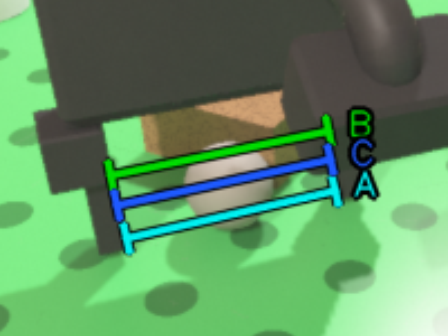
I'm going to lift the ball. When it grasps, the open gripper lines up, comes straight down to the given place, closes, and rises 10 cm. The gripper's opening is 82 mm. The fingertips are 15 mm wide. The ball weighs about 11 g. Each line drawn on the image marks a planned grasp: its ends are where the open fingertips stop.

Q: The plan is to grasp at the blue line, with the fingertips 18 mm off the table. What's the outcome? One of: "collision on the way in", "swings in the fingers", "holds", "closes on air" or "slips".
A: holds
